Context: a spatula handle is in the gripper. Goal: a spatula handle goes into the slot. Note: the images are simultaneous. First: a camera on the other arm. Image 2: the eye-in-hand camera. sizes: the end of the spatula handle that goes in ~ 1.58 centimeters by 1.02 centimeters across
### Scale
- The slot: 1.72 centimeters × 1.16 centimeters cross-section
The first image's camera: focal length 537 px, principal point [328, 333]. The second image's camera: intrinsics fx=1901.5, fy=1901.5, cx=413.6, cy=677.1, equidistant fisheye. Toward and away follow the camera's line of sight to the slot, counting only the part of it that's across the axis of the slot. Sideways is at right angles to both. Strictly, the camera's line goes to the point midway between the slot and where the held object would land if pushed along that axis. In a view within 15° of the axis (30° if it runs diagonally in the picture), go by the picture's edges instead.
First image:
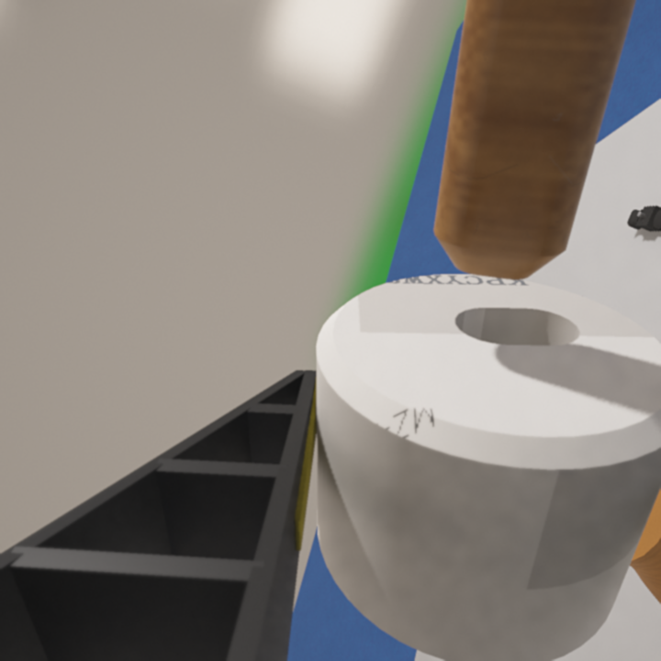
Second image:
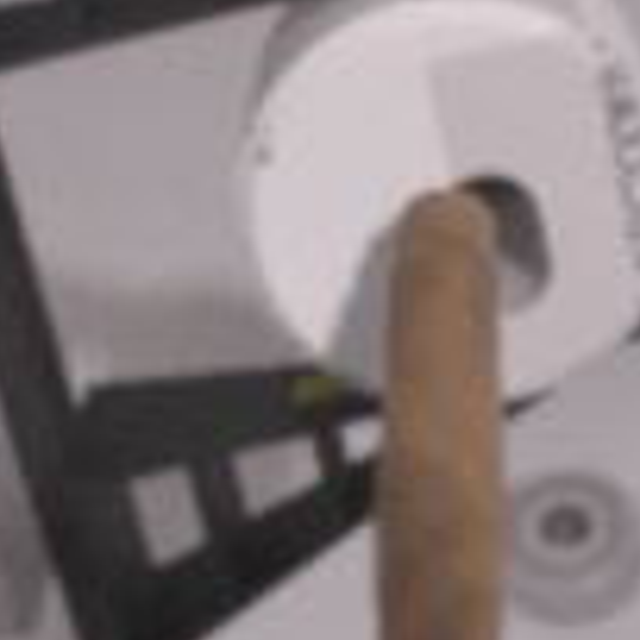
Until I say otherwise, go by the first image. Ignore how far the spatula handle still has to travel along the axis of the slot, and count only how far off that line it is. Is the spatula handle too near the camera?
Yes
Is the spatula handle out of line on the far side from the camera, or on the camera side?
On the camera side, 6.0 mm.
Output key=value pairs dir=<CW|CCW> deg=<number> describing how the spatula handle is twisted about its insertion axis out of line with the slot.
dir=CW deg=13
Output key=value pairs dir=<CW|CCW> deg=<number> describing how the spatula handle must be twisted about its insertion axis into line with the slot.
dir=CCW deg=13
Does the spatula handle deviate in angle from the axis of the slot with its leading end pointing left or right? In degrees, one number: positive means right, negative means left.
-2
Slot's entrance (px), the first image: [516, 325]
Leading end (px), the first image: [492, 267]
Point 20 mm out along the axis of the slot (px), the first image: [543, 182]
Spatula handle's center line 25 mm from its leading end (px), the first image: [539, 42]
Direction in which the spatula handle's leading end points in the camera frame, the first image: [-0.04, 0.86, 0.51]
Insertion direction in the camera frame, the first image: [-0.01, 0.88, 0.47]
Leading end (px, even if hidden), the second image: [444, 242]
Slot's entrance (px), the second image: [493, 247]
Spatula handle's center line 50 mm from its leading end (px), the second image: [441, 512]
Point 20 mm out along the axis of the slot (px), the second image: [502, 326]
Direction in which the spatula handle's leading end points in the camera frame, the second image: [0.02, -0.62, 0.78]
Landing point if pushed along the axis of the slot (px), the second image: [442, 205]
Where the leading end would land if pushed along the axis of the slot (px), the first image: [480, 339]
